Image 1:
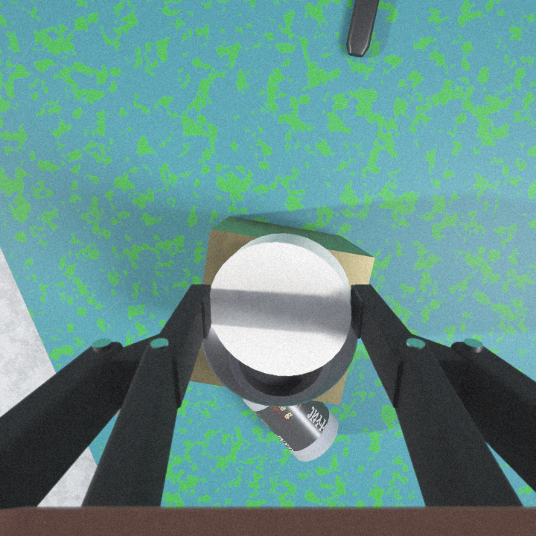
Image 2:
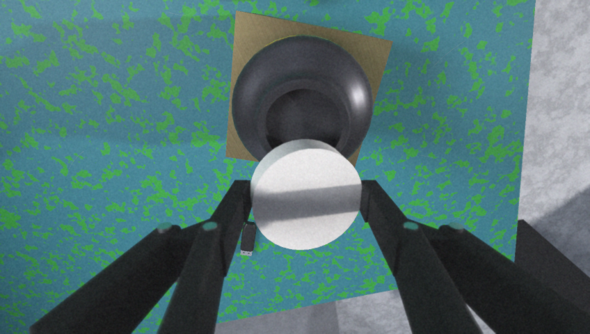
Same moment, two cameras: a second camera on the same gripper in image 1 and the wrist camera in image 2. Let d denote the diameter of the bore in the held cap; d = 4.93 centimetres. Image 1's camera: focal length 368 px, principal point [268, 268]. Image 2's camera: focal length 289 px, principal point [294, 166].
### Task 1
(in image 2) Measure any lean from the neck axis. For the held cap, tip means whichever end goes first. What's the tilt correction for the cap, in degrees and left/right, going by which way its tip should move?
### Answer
12° right
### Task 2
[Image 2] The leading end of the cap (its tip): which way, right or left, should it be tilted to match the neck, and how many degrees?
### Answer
Right, 12°
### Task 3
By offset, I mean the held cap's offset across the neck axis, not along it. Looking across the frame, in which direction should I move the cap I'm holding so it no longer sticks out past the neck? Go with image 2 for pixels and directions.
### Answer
To the right.
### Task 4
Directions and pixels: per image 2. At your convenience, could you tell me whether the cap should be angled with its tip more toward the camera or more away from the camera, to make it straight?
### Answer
Toward
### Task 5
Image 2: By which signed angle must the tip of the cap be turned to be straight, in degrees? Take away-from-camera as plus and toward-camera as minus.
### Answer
-5°
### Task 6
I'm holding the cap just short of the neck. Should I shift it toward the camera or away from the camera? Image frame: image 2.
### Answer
I should shift it toward the camera.
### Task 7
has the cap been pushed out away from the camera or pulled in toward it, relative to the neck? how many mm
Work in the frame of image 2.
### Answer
pushed out away from the camera, 30.2 mm
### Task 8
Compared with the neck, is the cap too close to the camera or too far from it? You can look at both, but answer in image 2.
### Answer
Too far
